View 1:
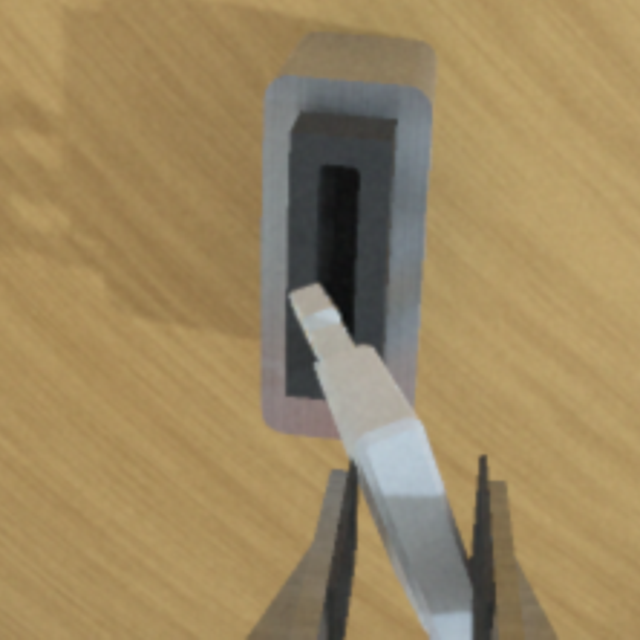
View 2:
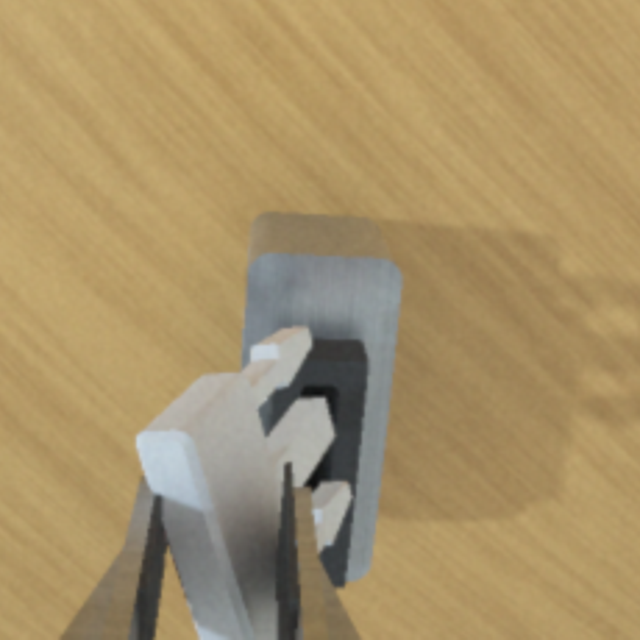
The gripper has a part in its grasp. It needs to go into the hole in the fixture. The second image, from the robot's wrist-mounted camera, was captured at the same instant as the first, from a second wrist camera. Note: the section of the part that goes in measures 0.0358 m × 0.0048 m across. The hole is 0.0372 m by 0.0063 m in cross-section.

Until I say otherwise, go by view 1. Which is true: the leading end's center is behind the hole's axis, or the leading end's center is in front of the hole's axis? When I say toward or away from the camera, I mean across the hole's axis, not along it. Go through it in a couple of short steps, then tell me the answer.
View 1: leading end at (334, 374), hole at (335, 277)
View 2: leading end at (316, 416), hole at (312, 481)
Let g be the gap along the axis, d the offset away from view 1's camera, and s the offset to the right in view 1
s ≈ 3.3 mm
In view 1 it looks 15.0 mm out along the axis: 0.46 g + 0.89 d - 0.02 s = 15.0
In view 2 it looks -10.6 mm out along the axis: 0.48 g - 0.82 d - 0.3 s = -10.6
Solving: g = 4.7 mm, d = 14.5 mm
Answer: Behind
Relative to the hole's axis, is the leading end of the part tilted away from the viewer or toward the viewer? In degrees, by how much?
Away, 7°
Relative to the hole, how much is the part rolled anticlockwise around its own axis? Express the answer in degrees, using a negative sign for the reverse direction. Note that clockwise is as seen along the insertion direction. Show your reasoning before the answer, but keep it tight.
Across its leading end, its midline runs from (319, 380) to (348, 369)
Matched to the hole, that would run from (318, 376) to (349, 373)
So it's rolled about 18° anticlockwise
Answer: 18
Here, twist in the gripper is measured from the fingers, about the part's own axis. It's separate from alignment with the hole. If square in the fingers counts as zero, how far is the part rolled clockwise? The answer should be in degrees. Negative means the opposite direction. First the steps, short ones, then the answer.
Across its leading end, its midline runs from (319, 380) to (348, 369)
Square in the fingers, that would run from (318, 375) to (349, 373)
So it's rolled about 18° anticlockwise
Answer: -18
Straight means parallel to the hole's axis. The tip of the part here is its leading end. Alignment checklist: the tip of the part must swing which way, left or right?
right
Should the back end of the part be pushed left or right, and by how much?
Left, 19°
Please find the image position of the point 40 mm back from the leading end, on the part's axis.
(414, 523)
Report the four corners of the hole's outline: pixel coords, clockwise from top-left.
(318, 163), (360, 167), (352, 380), (313, 376)
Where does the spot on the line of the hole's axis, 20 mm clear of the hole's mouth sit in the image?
(318, 341)
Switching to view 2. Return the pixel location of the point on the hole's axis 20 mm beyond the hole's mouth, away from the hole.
(319, 540)
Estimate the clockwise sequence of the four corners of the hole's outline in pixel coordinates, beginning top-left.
(301, 384), (339, 385), (321, 568), (286, 567)
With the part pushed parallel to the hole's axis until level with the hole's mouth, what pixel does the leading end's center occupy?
(314, 405)
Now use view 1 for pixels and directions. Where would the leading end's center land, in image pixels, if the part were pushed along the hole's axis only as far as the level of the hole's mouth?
(337, 359)
